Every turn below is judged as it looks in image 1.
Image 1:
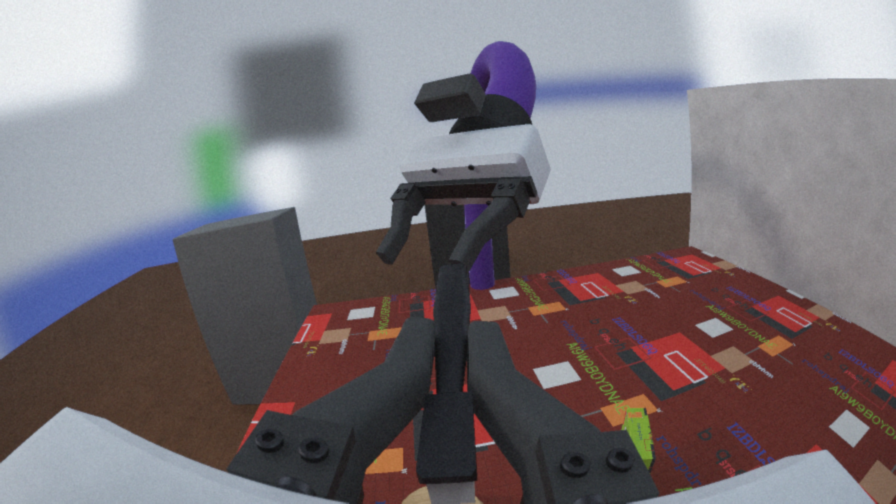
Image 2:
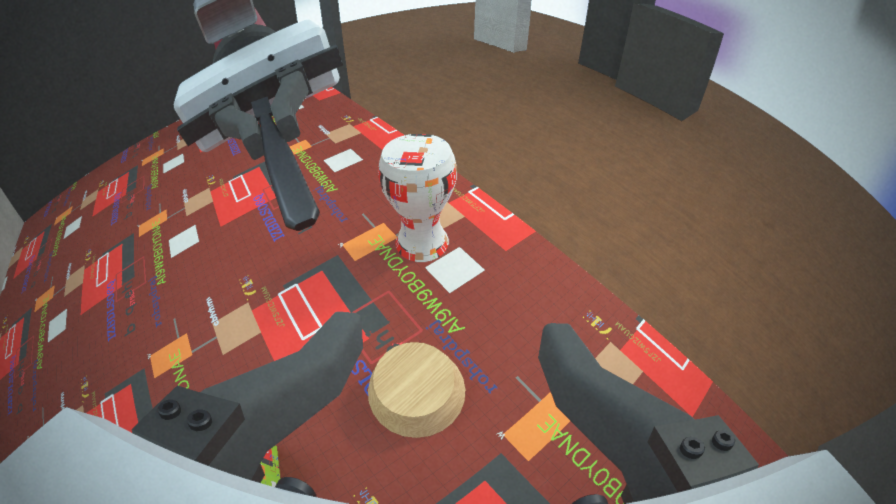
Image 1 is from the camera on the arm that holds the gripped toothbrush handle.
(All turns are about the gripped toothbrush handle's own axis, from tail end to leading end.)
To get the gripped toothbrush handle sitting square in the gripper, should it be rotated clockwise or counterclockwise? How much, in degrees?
Clockwise, 9°
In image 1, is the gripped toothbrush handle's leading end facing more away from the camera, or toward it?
Away
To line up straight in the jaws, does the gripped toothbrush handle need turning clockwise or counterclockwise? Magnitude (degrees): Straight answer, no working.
Clockwise, 9°
